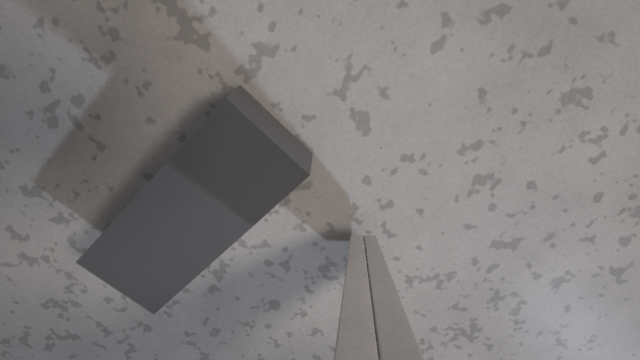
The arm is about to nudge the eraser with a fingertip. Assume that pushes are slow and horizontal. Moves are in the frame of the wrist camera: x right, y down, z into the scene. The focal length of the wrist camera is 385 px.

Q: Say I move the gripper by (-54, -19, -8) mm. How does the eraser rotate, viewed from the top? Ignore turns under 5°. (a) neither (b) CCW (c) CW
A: b

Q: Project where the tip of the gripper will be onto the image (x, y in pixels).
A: (135, 176)

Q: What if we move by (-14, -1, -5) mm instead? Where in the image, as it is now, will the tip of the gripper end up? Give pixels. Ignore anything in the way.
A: (307, 249)
